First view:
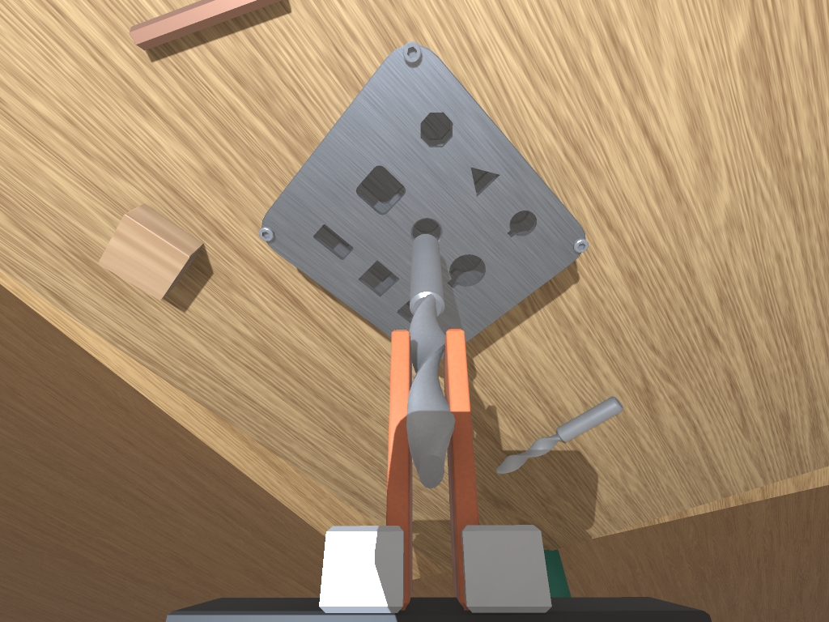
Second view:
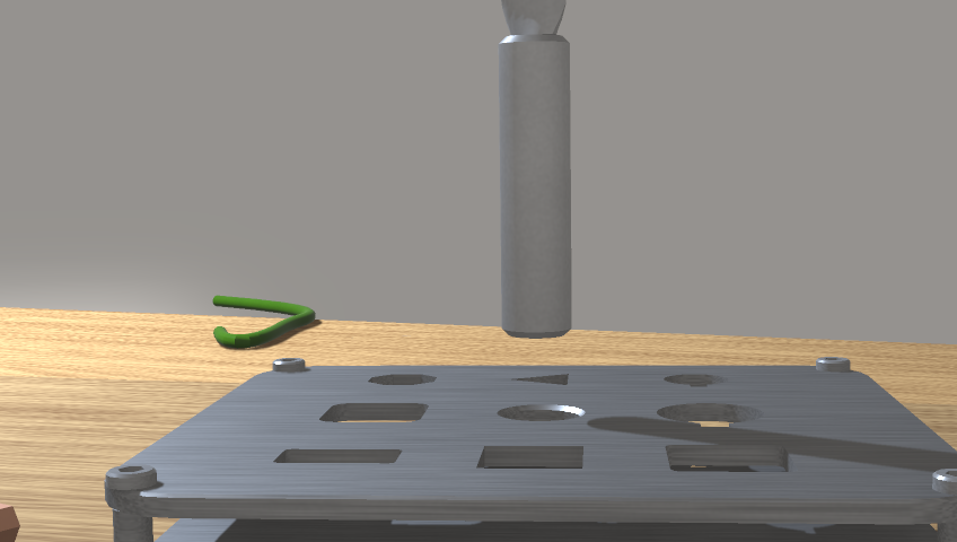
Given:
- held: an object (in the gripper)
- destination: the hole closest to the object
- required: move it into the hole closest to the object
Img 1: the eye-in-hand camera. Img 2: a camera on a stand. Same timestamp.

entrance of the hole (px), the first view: [426, 233]
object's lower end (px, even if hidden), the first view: [425, 245]
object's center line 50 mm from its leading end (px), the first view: [427, 313]
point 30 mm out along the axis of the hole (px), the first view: [428, 264]
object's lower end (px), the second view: [536, 334]
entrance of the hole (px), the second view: [541, 412]
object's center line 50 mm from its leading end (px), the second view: [533, 18]
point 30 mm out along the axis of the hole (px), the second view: [539, 226]
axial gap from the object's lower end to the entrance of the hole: 12.7 mm
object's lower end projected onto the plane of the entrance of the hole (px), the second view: [537, 413]
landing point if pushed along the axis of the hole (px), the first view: [425, 233]
